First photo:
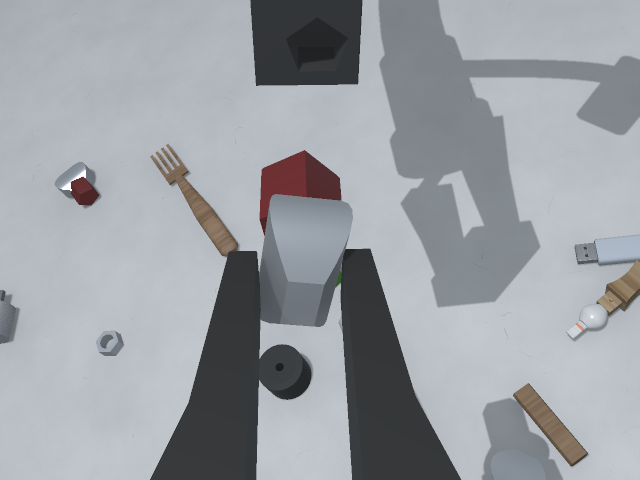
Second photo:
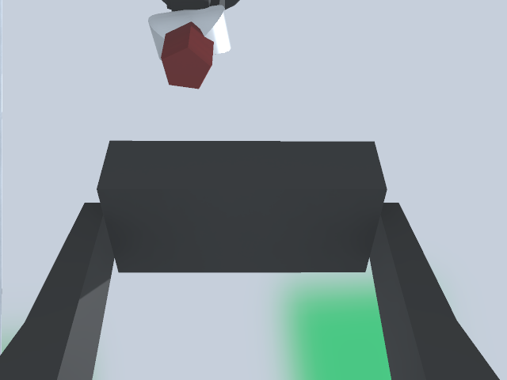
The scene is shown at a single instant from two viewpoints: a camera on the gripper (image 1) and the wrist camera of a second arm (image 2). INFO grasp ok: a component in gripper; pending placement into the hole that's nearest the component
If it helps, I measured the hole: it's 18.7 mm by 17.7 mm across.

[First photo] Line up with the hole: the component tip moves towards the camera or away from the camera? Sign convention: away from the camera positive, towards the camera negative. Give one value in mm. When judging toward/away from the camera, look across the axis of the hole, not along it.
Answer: +0.4
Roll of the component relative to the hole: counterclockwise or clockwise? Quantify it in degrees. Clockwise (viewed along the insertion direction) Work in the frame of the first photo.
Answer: Clockwise, 9°
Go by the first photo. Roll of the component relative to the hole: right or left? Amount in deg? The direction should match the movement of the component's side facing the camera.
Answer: Right, 9°
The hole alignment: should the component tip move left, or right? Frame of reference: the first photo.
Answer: Right
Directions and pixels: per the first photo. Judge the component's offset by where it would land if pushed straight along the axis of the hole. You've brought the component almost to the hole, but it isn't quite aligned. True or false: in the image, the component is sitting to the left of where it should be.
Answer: True
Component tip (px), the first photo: [299, 180]
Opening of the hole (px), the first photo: [317, 47]
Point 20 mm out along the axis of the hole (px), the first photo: [319, 83]
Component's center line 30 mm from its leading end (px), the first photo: [300, 274]
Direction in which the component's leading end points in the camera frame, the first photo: [-0.03, -0.70, 0.71]
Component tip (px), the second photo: [185, 69]
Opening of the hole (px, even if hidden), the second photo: [166, 176]
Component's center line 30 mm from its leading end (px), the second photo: [191, 28]
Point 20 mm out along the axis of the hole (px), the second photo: [173, 130]
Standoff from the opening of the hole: 62.5 mm
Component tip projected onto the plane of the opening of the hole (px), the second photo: [169, 193]
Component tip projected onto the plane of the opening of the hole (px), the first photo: [296, 47]
